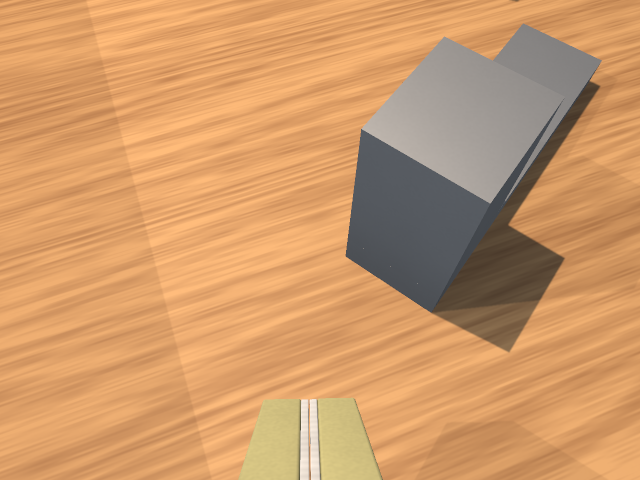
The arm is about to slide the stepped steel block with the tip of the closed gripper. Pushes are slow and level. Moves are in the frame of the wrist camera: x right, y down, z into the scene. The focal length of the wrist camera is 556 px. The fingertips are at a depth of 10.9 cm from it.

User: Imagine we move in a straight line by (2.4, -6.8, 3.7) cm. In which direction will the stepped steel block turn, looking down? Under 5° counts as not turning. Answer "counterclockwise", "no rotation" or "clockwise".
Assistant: clockwise

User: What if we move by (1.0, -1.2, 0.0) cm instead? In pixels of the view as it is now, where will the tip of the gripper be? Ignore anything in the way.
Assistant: (360, 393)

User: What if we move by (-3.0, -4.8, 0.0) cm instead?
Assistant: (154, 205)

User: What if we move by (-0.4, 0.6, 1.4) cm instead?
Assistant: (291, 457)

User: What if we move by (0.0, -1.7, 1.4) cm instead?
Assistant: (310, 352)

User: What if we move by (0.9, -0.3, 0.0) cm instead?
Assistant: (355, 436)
